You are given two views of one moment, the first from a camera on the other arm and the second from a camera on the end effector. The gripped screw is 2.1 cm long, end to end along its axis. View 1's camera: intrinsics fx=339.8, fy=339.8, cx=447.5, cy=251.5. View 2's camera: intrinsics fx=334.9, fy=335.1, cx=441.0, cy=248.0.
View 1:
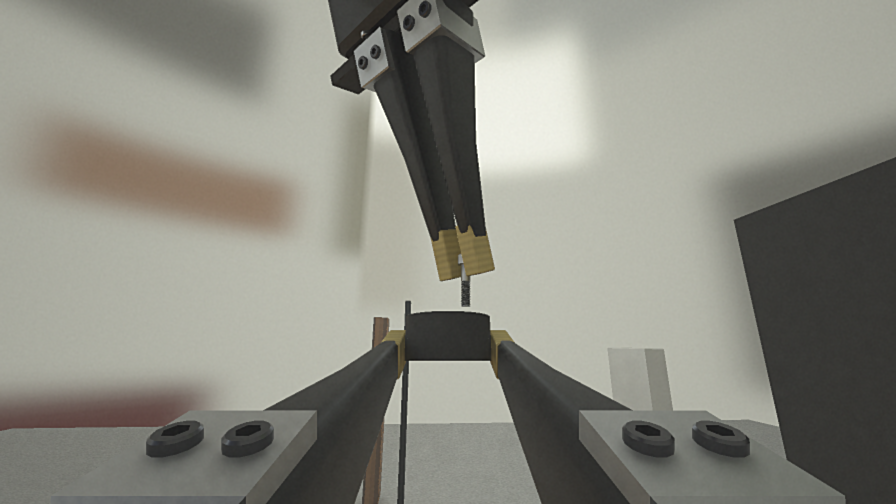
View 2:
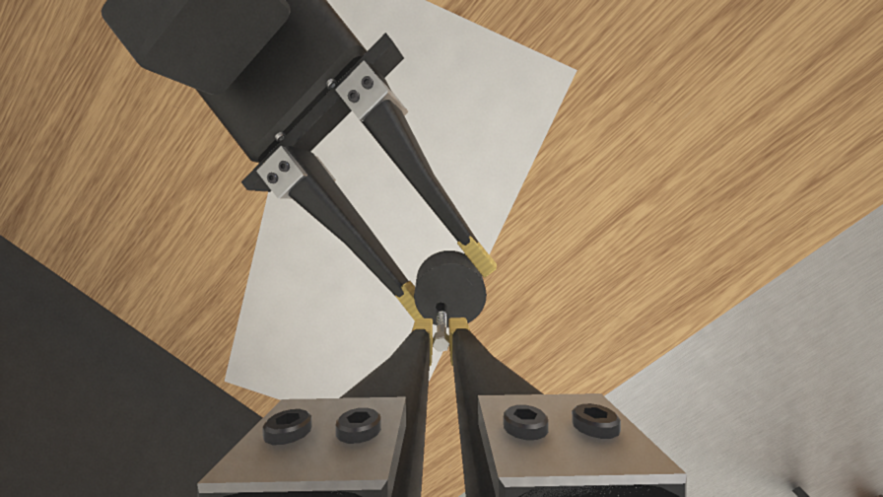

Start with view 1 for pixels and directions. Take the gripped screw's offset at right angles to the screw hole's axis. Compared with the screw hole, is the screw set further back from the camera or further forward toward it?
Further back
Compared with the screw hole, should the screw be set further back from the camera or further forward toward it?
Further forward
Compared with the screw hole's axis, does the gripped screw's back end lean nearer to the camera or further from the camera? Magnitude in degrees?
nearer, 1°
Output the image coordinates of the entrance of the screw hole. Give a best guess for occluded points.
[464, 317]
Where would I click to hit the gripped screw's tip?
[465, 306]
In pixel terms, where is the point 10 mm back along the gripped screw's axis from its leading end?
[465, 281]
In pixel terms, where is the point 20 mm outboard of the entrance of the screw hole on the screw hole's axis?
[464, 267]
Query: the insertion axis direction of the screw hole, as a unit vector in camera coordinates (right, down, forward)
[0.00, 0.95, -0.31]
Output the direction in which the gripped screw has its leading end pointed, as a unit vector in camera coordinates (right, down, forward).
[-0.02, 0.96, -0.29]
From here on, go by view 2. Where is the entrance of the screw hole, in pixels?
[440, 307]
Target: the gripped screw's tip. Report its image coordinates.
[441, 315]
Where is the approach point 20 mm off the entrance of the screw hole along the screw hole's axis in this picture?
[441, 334]
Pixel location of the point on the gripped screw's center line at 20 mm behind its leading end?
[441, 343]
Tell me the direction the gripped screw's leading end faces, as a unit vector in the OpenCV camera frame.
[0.02, -0.35, 0.94]
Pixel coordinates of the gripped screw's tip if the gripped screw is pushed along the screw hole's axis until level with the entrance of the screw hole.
[441, 309]
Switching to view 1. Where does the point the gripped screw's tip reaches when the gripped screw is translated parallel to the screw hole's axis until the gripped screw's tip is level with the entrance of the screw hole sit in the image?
[465, 317]
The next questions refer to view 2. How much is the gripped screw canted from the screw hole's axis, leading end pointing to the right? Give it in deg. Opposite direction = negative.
2
